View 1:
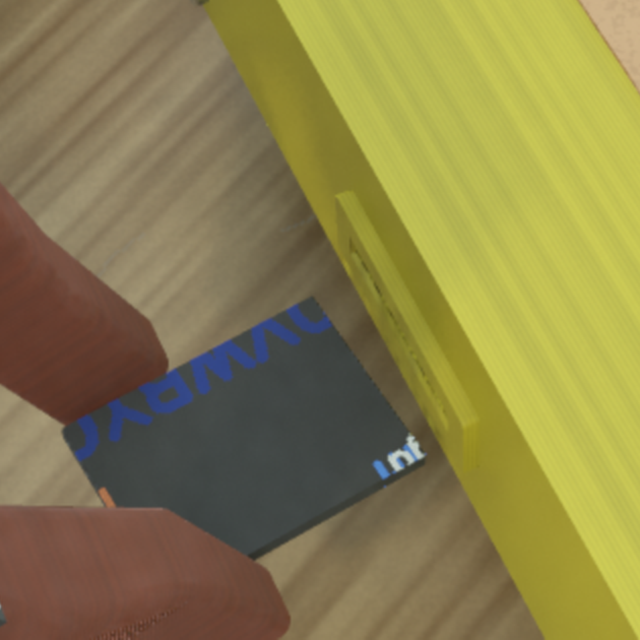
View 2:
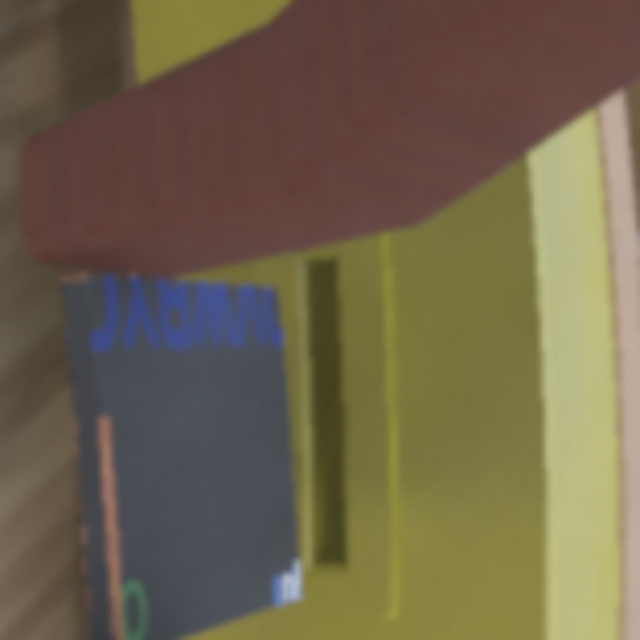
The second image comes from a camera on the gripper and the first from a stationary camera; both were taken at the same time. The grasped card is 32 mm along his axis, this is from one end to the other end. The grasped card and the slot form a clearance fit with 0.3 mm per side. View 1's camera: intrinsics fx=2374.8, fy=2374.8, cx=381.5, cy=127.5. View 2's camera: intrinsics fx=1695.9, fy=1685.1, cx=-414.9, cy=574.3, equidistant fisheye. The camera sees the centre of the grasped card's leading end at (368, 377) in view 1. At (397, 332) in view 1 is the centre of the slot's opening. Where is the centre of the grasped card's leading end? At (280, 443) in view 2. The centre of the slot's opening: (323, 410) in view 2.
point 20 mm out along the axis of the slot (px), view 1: (231, 400)
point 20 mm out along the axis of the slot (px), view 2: (223, 386)
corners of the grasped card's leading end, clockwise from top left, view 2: (255, 290), (279, 287), (301, 596), (277, 596)
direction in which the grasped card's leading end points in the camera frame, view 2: [0.71, -0.12, 0.70]
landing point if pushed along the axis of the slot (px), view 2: (302, 447)
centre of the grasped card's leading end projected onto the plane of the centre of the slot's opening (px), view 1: (408, 361)
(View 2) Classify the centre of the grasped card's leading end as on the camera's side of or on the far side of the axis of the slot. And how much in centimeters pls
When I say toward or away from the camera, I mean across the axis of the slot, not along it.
far side, 0.12 cm
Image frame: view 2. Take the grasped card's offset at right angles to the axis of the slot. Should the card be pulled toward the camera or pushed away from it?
pulled
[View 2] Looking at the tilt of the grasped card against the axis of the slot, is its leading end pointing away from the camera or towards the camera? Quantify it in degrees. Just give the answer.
away, 2 degrees
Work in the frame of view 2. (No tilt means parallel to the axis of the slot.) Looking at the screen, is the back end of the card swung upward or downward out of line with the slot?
downward
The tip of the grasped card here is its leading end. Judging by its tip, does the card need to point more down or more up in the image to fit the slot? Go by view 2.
down
